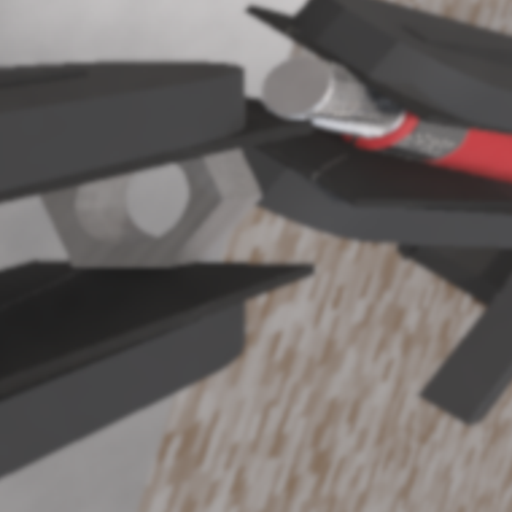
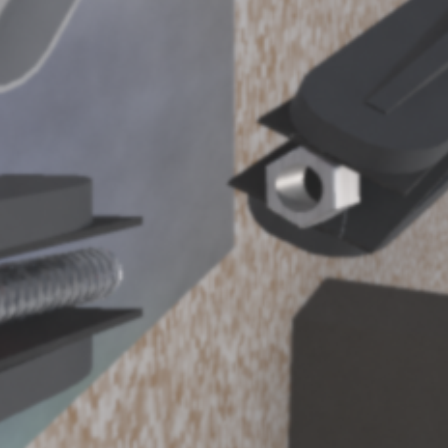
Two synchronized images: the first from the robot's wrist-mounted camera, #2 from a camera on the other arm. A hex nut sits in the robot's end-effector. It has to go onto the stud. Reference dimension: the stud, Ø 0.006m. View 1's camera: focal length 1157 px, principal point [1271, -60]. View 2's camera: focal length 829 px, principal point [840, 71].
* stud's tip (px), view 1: [296, 85]
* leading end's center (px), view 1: [179, 193]
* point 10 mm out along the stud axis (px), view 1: [233, 66]
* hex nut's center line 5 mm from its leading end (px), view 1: [133, 197]
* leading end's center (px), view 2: [299, 188]
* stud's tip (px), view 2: [95, 273]
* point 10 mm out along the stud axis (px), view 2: [167, 258]
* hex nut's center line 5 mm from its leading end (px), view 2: [324, 181]
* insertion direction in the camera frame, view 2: [0.02, -0.06, -1.00]
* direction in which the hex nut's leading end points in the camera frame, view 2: [-0.06, 0.06, -1.00]
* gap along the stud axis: 1.99 cm
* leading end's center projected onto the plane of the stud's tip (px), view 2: [185, 202]
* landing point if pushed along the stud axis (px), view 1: [317, 210]

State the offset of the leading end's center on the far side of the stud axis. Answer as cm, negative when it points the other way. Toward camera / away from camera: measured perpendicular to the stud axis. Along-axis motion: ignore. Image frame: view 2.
-1.06

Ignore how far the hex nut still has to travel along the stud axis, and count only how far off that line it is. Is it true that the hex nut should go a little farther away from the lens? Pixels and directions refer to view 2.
Yes

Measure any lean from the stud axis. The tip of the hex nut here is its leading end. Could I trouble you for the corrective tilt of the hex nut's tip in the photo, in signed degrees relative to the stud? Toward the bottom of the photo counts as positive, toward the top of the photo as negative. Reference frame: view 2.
-6°

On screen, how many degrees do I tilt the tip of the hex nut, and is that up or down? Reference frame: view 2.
6°, up

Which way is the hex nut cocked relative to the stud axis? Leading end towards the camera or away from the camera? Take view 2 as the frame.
away

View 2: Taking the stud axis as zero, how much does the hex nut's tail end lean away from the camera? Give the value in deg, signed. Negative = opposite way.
-6

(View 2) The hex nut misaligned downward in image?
No

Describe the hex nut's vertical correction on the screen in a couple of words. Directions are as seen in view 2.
Move it down

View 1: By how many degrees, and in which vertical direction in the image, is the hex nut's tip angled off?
8° up

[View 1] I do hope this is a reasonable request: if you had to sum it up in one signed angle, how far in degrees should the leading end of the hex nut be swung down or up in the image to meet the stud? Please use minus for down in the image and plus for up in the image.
-8°
